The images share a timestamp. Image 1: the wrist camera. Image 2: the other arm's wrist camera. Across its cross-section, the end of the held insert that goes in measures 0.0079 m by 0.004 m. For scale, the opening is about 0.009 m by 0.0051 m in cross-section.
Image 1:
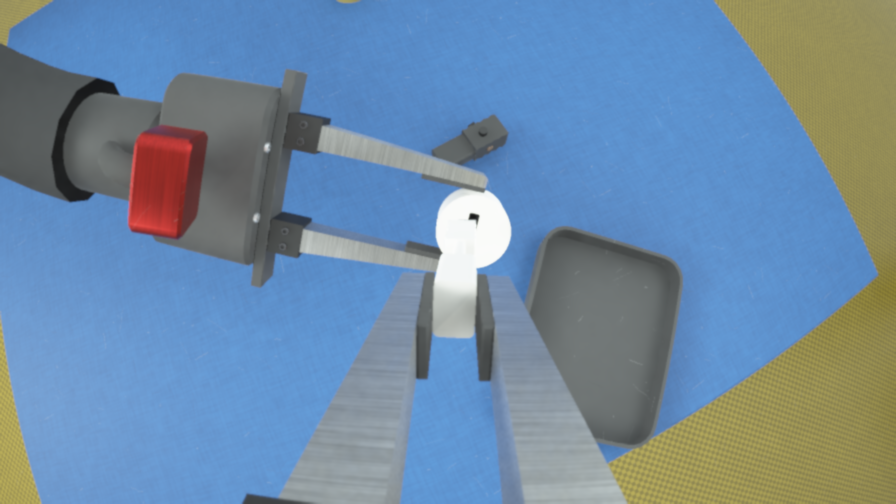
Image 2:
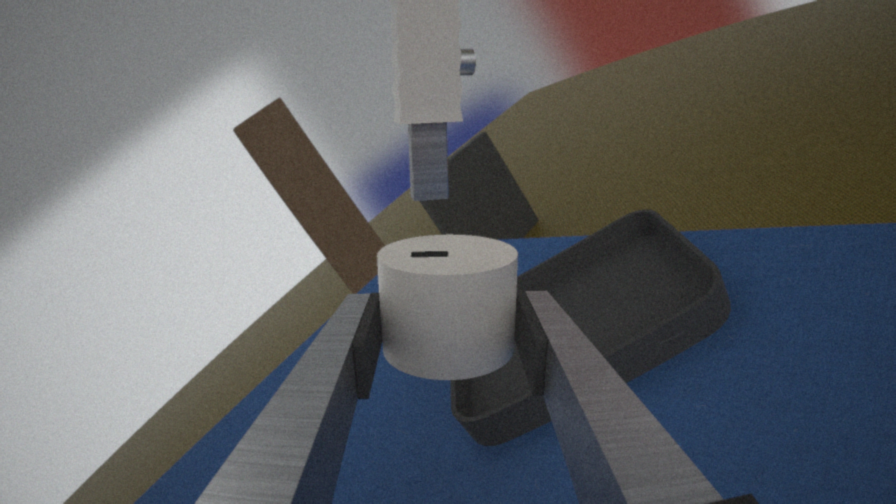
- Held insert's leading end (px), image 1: (462, 228)
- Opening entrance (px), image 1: (472, 222)
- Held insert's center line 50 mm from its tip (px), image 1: (459, 258)
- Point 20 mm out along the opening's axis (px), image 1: (474, 233)
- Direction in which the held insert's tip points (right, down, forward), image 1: [0.05, -0.25, 0.97]
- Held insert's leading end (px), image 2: (429, 198)
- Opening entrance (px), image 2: (429, 254)
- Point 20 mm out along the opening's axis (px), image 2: (428, 170)
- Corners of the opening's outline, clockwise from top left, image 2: (411, 251), (448, 250), (448, 256), (410, 257)
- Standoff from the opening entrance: 14.4 mm
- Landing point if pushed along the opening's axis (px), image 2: (430, 260)
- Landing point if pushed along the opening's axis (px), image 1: (461, 220)
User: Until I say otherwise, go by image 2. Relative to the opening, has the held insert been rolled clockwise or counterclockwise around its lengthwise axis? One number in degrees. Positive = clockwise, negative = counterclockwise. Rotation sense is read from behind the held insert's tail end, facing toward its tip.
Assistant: -12
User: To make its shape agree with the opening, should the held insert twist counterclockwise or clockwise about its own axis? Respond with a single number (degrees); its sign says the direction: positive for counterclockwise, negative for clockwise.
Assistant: -12
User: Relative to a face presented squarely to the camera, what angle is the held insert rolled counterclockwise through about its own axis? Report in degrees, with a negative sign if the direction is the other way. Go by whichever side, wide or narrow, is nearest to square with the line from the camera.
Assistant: 10
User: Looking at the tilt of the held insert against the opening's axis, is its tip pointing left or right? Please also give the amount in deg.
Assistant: Right, 1°
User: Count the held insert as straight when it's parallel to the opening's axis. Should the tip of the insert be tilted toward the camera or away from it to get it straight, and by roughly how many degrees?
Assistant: Toward the camera, 3°
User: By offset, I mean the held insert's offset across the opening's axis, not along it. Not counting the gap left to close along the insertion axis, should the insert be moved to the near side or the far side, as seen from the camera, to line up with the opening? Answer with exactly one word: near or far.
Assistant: far
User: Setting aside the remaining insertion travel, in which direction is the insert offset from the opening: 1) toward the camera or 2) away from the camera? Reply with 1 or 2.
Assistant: 1
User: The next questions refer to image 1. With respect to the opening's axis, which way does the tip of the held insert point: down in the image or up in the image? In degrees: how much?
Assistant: Down, 1°
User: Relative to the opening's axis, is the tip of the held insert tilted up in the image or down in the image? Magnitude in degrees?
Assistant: Down, 1°
